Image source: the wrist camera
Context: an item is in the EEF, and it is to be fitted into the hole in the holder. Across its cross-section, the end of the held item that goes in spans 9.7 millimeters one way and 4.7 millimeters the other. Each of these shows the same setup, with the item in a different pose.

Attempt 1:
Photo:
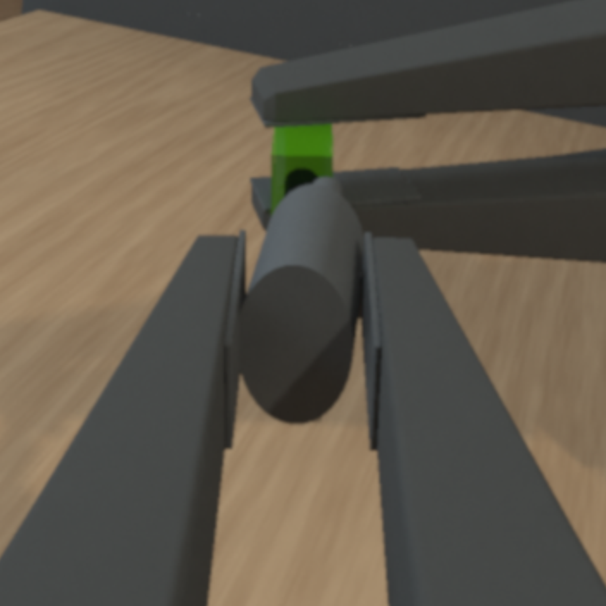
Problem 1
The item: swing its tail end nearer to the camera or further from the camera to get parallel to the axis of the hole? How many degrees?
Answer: 0.4 deg nearer
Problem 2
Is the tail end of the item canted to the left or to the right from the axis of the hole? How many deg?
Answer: 5.9 deg left
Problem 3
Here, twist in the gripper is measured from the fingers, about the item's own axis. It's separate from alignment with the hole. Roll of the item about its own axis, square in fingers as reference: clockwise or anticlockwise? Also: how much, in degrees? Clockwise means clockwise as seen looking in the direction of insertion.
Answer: 0.0 deg
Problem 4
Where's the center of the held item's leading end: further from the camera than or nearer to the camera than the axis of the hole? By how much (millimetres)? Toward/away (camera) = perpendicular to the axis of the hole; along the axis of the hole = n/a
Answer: 3.1 mm nearer
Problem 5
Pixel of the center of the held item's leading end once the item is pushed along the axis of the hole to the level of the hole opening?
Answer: [326, 180]

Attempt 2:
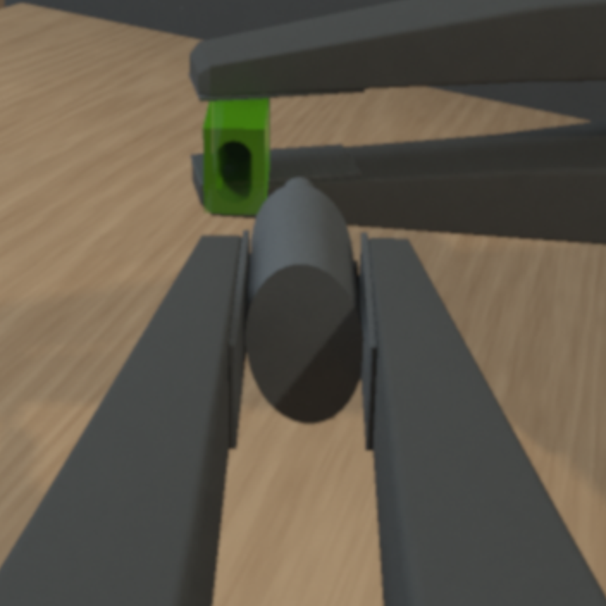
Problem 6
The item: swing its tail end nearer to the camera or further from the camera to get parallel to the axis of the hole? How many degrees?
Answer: 0.3 deg further
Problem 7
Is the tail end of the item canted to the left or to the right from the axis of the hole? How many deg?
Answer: 1.5 deg right
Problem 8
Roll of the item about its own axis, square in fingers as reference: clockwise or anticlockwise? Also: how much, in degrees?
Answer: 6.7 deg anticlockwise
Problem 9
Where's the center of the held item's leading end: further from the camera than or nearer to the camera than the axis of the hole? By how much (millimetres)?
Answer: 0.4 mm further
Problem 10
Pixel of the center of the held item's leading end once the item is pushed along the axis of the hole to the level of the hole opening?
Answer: [301, 180]
